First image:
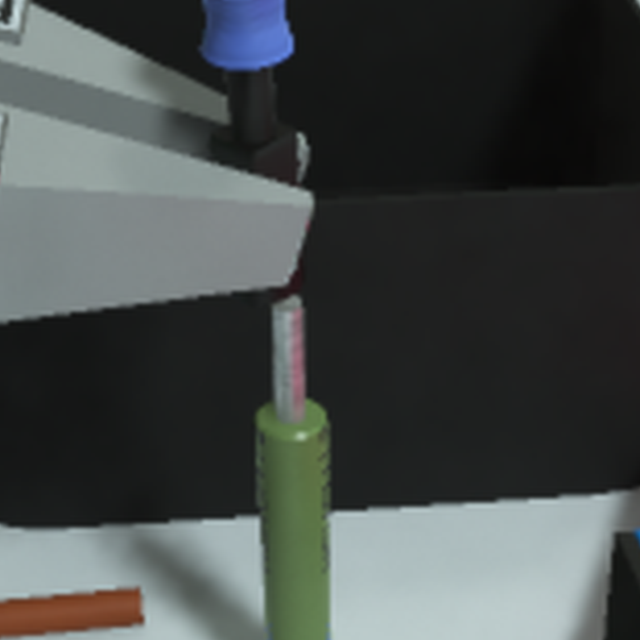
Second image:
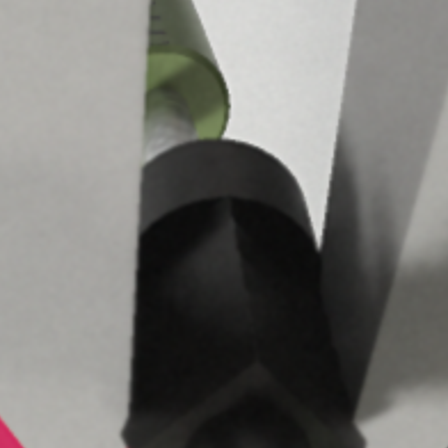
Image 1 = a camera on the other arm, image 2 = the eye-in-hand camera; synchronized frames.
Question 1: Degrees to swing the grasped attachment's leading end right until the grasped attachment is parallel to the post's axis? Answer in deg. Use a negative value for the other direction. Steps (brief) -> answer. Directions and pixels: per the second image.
Leading end at [210, 226]
20 mm back along its center line: [233, 373]
If it were straight, that would be at [259, 377]
The difference has a component of 23.3 px left
At about 16.0 px/mm, that's 23.3 / 16.0 = 1.5 mm
Its back end leans asin(1.5 / 20) = 4° that way, so its leading end points right
Answer: -4
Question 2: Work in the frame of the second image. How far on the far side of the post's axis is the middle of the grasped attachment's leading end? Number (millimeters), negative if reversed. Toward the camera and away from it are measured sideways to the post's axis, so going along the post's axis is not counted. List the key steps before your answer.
The second image: leading end at [210, 226], post at [198, 241]
The first image: leading end at [263, 280], post at [286, 303]
Let g be the gap along the axis, d the offset away from the second image's camera, and s the offset to the right in the second image
s ≈ 1.2 mm
In the second image it looks -0.8 mm out along the axis: 0.51 g + 0.86 d - 0.01 s = -0.8
In the first image it looks 3.9 mm out along the axis: 0.85 g + 0.17 d + 0.49 s = 3.9
Solving: g = 4.6 mm, d = -3.7 mm
Answer: -3.7
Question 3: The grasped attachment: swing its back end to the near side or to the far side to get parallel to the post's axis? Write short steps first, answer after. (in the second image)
Leading end at [210, 226]
20 mm back along its center line: [233, 373]
If it were straight, that would be at [259, 377]
The difference has a component of 10.6 px to the near side
At about 12.9 px/mm, that's 10.6 / 12.9 = 0.8 mm
Its back end leans asin(0.8 / 20) = 2° that way, so its leading end points to the far side
Answer: Far side
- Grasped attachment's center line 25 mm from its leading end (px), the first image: [254, 154]
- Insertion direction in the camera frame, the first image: [0.04, 0.80, 0.60]
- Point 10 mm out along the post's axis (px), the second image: [218, 308]
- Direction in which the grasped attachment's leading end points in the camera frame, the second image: [0.01, -0.57, 0.82]
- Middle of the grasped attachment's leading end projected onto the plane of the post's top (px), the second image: [200, 197]
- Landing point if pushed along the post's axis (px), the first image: [264, 304]
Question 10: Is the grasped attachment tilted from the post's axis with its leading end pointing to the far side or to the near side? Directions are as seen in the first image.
Far side
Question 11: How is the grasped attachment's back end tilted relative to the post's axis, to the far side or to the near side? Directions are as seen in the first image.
Near side
